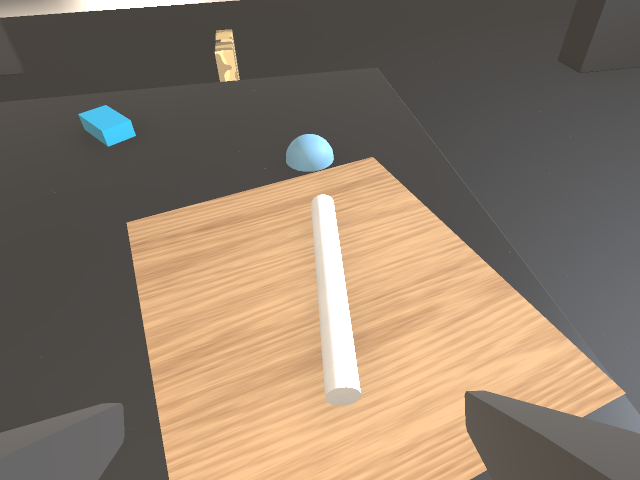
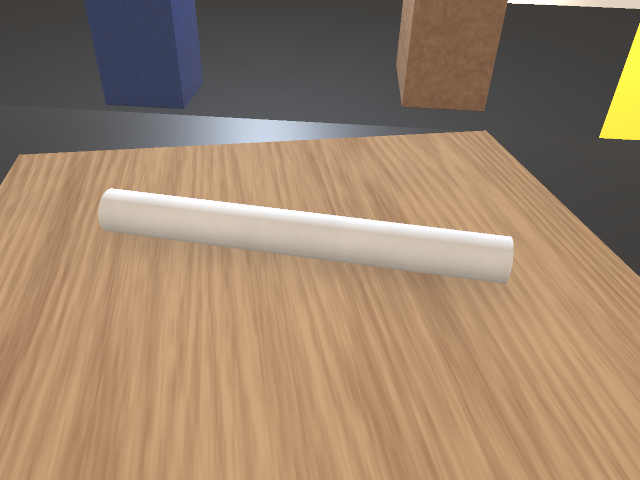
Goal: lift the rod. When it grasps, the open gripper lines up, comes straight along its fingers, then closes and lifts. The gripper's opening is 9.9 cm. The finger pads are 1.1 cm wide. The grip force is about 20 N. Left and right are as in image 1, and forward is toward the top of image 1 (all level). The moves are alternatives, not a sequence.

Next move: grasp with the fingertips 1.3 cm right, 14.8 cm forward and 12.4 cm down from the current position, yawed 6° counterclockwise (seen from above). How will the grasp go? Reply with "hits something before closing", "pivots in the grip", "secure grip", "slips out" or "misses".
secure grip

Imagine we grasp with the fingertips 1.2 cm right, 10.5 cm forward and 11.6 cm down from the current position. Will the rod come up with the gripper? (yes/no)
no

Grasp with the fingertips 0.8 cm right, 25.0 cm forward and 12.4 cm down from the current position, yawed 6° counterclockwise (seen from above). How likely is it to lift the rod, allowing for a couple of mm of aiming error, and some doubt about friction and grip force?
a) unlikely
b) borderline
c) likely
c

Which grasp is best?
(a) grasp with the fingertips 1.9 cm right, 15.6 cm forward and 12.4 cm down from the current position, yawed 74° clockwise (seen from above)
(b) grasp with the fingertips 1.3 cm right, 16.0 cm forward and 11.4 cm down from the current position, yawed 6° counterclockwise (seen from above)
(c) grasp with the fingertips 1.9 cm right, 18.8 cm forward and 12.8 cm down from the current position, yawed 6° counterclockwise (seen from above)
(c)

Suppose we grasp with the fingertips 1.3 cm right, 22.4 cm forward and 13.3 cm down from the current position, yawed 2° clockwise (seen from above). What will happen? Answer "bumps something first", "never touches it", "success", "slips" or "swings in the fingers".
success

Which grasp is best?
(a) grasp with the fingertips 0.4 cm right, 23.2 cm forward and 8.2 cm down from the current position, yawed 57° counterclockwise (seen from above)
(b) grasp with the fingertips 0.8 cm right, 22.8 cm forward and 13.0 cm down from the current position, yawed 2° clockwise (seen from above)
(b)

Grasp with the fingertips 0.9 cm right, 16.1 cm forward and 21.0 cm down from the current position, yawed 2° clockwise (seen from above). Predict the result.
A finger hits the table on the way in.
